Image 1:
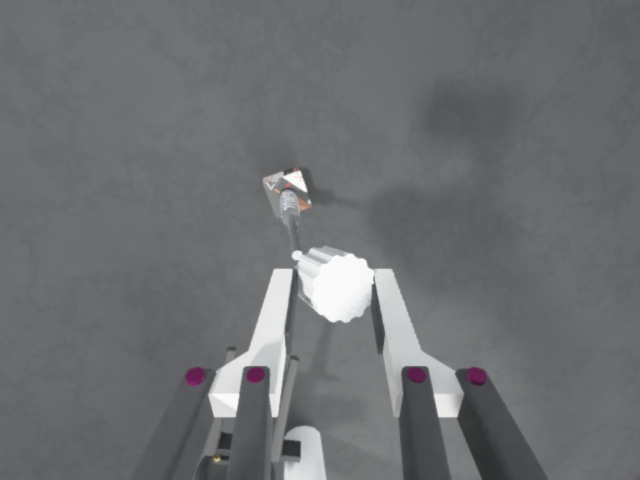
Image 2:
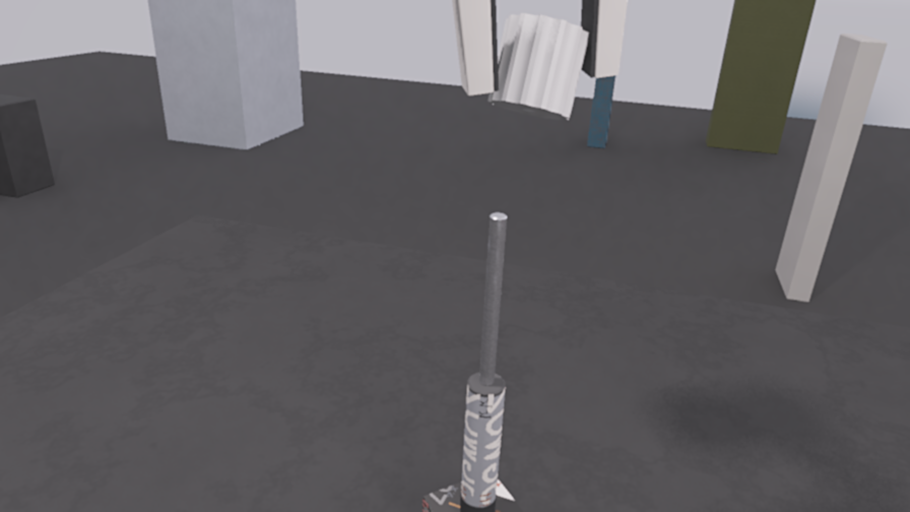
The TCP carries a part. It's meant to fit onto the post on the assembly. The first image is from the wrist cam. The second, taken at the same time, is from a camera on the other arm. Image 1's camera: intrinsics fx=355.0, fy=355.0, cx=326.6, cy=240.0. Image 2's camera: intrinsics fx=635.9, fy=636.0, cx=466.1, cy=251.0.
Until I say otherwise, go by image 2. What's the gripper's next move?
Swing the part's rear end 8.5° left and 18.0° to the near side, pivoting on its leading end. Shift the part 6 mm left and 6 mm to the near side. Then push it straight on.
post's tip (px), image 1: (297, 255)
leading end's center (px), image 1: (321, 275)
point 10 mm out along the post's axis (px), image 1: (298, 264)
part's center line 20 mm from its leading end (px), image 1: (340, 286)
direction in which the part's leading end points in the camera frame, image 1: [-0.36, -0.10, 0.93]
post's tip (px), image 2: (498, 215)
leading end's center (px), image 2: (528, 110)
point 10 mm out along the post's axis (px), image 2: (500, 183)
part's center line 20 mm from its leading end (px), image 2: (544, 40)
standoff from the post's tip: 31 mm
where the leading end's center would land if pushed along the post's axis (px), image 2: (519, 209)
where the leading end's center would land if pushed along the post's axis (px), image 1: (313, 246)
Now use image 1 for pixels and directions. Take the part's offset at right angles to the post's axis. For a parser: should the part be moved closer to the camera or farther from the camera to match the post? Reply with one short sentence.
It should be moved farther from the camera.
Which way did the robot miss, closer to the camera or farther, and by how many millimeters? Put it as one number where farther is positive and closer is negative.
-3 mm
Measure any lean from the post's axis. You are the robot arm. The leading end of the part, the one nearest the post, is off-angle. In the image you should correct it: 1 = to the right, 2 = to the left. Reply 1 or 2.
1
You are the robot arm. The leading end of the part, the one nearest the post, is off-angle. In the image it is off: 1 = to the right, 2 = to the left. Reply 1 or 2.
2
